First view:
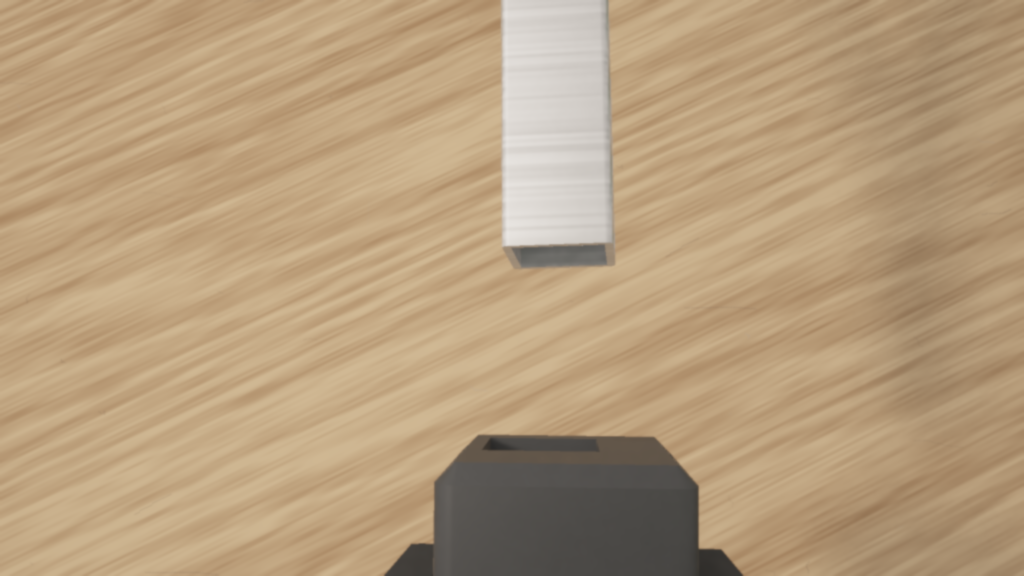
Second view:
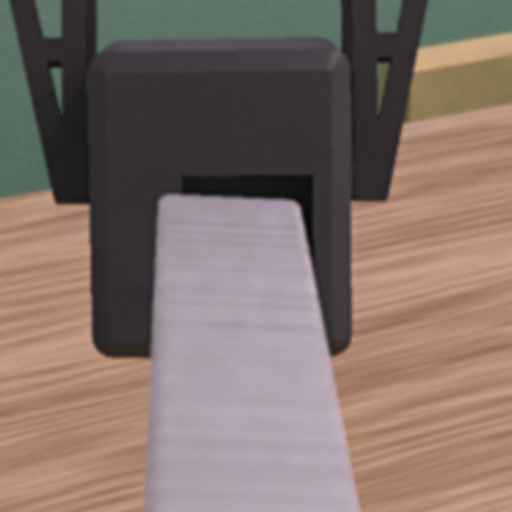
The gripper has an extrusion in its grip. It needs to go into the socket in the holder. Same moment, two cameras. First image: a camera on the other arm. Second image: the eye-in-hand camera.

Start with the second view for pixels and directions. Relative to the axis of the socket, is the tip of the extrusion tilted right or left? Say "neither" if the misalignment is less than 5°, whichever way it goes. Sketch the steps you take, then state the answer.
Tip at (226, 265)
50 mm back along its center line: (238, 451)
If it were straight, that would be at (224, 364)
The difference has a component of 14.5 px right
At about 12.18 px/mm, that's 14.5 / 12.18 = 1.2 mm
Its tail end leans asin(1.2 / 50) = 1° that way, so its tip points left
Answer: neither
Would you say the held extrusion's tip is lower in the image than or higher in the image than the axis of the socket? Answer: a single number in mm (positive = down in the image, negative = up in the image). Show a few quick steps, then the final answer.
Tip at (226, 265), socket at (248, 240)
Gap along the axis ≈ 26.4 mm
Pushed straight in, it lands at (226, 229)
Its miss has a component of 10.6 px up in the image
Scale that way ≈ 8.24 px/mm
Offset = 10.6 / 8.24 = 1.3 mm
Answer: -1.3
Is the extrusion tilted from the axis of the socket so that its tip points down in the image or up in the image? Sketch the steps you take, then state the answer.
Tip at (226, 265)
50 mm back along its center line: (238, 451)
If it were straight, that would be at (224, 364)
The difference has a component of 88.5 px down in the image
At about 11.92 px/mm, that's 88.5 / 11.92 = 7.4 mm
Its tail end leans asin(7.4 / 50) = 9° that way, so its tip points up in the image
Answer: Up
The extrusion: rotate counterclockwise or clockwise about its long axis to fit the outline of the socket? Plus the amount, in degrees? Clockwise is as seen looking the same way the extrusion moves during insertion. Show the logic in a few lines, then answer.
Across its tip, its midline runs from (155, 261) to (296, 268)
Matched to the socket, that would run from (155, 266) to (296, 264)
So it's rolled about 4° clockwise
Answer: Counterclockwise, 4°
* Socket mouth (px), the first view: (541, 444)
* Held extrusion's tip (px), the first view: (561, 256)
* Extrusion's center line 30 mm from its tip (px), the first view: (557, 55)
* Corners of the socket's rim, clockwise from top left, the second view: (181, 175), (313, 174), (314, 304), (183, 305)
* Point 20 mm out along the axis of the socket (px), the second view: (249, 267)
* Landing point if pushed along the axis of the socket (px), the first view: (559, 445)
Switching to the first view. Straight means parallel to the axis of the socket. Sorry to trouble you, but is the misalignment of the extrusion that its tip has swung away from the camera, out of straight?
No
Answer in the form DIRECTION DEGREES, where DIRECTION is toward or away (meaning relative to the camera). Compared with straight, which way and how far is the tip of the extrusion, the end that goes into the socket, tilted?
toward 9
